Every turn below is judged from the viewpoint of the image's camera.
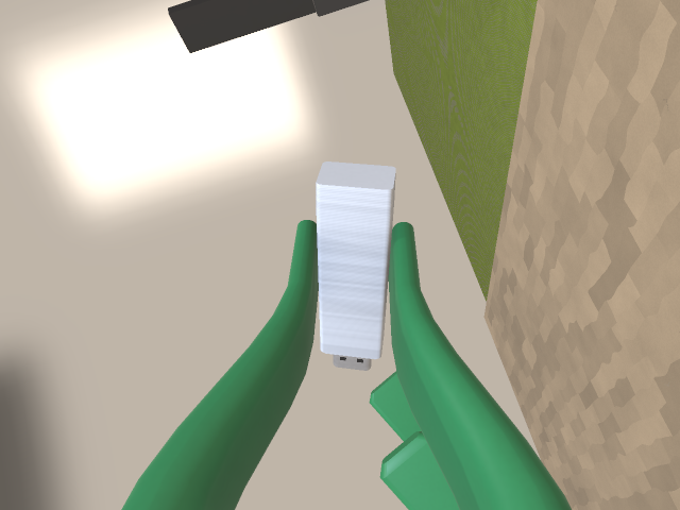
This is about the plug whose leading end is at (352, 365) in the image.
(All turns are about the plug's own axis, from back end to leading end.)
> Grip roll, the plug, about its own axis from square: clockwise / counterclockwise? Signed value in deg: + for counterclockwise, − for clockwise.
-6
